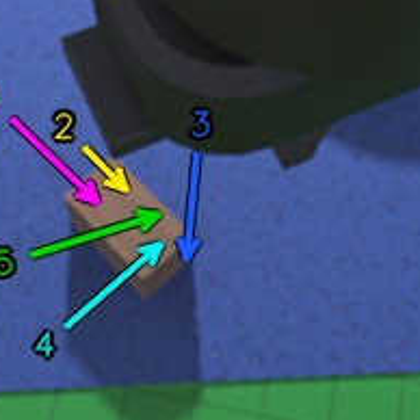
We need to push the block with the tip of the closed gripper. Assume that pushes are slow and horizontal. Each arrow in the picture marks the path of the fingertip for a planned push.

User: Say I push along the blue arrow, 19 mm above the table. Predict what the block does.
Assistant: It slides, and turns clockwise by about 20° (seen from above).
